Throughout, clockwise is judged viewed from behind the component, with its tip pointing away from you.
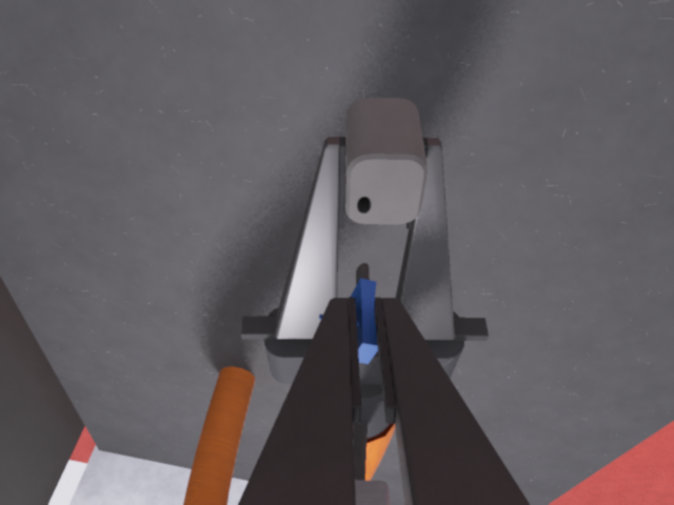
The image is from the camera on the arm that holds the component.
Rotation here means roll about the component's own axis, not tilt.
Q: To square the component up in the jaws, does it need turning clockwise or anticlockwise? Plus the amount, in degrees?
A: Anticlockwise, 17°

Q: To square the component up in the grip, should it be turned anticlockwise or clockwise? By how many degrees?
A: Anticlockwise, 17°
